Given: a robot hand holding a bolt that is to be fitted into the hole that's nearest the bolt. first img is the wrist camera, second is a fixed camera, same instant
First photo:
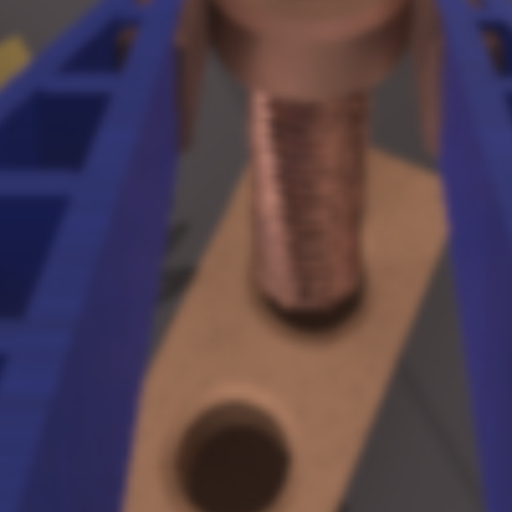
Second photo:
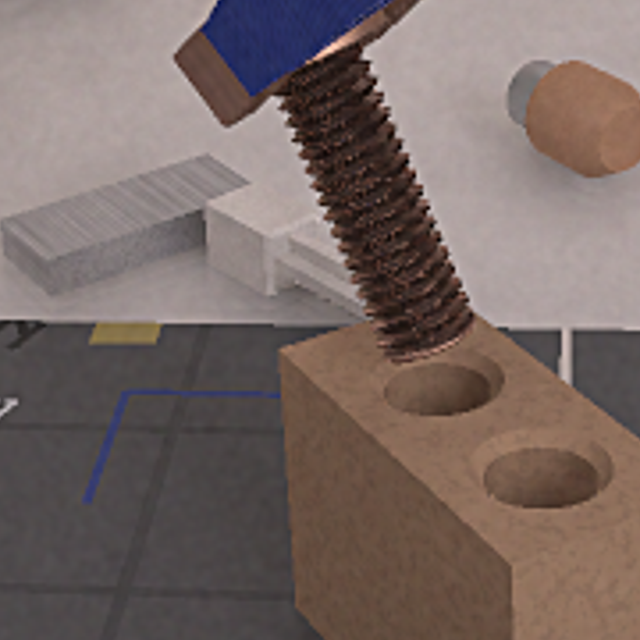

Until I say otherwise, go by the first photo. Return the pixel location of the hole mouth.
(314, 275)
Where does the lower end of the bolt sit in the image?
(307, 264)
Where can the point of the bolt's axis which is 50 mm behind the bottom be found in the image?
(310, 15)
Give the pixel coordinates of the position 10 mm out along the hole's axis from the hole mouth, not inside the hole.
(315, 260)
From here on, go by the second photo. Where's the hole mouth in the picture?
(437, 379)
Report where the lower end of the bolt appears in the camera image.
(431, 341)
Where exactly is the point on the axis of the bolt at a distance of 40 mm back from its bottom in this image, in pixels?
(330, 98)
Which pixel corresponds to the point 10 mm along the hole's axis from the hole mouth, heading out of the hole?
(434, 321)
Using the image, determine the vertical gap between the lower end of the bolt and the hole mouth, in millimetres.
7.1 mm
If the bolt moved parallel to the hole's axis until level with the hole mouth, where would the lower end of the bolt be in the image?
(432, 382)
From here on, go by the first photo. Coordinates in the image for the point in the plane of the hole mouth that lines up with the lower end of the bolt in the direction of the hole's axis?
(307, 274)
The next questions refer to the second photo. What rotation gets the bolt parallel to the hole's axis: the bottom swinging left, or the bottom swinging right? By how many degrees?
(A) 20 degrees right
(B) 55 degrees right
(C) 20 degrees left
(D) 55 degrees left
C
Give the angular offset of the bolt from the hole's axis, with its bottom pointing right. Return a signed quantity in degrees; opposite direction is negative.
20
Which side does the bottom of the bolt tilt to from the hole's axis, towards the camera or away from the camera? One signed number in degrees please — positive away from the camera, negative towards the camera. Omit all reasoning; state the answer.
-14
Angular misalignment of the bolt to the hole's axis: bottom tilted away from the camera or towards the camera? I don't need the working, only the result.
towards
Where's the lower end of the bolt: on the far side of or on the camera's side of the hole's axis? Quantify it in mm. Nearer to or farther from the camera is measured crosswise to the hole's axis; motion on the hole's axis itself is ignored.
camera's side, 0.8 mm
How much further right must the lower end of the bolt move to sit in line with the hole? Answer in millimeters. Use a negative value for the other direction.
0.7
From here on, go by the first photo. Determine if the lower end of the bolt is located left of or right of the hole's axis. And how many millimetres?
left, 1.1 mm
